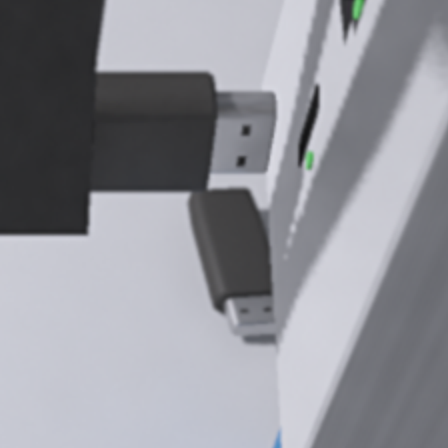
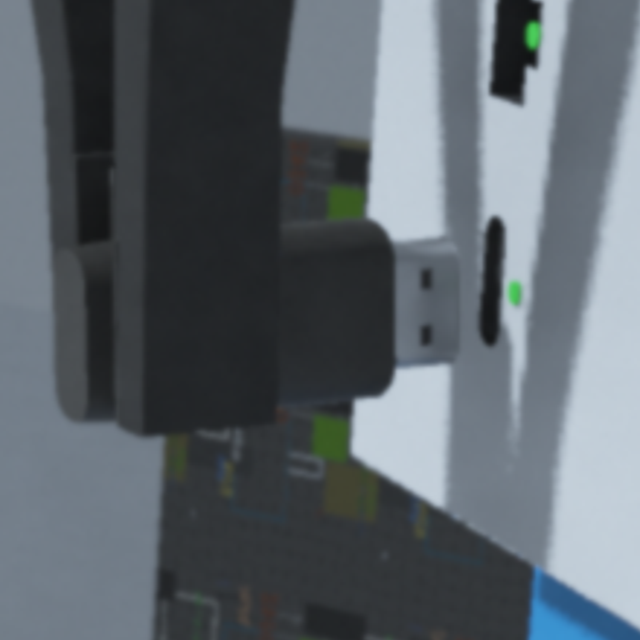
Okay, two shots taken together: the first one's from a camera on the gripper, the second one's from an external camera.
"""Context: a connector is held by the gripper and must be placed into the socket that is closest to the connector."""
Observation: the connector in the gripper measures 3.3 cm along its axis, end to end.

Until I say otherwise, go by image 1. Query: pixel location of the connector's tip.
(270, 132)
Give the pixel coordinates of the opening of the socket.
(308, 126)
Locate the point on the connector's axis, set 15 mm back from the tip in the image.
(130, 133)
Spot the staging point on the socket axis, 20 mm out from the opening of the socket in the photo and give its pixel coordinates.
(122, 107)
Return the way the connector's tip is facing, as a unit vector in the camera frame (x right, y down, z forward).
[1.00, 0.00, 0.00]
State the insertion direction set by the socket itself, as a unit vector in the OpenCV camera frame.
[1.00, 0.10, 0.00]
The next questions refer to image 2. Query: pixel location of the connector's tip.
(448, 300)
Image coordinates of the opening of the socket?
(492, 281)
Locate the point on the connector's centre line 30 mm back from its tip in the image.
(110, 332)
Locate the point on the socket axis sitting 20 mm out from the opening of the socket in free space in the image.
(264, 282)
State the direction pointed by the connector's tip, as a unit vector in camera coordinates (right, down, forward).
[0.91, -0.09, 0.40]
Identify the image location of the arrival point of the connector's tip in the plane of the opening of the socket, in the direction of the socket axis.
(491, 299)
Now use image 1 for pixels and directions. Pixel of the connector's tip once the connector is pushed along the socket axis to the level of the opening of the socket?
(305, 136)
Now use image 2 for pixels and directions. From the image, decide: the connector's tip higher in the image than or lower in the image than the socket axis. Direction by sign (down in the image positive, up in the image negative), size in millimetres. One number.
1.5
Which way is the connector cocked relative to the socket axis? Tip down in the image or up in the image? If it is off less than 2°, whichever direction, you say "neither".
up
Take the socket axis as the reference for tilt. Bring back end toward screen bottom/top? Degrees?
Toward screen top, 5°
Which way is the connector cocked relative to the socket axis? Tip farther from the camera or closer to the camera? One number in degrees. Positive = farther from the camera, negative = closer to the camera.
4
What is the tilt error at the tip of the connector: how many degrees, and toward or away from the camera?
4° away from the camera
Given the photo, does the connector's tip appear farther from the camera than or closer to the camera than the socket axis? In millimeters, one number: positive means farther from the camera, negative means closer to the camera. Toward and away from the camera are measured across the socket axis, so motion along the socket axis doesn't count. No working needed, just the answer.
0.3
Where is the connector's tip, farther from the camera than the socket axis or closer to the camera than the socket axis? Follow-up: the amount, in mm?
farther, 0.3 mm
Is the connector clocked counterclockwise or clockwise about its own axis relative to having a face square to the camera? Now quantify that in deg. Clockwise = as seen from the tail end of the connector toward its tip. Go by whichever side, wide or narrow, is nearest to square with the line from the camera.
clockwise, 11°
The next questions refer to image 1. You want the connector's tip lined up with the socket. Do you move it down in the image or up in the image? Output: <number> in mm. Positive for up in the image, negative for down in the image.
1.1
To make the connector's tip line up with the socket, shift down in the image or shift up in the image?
up
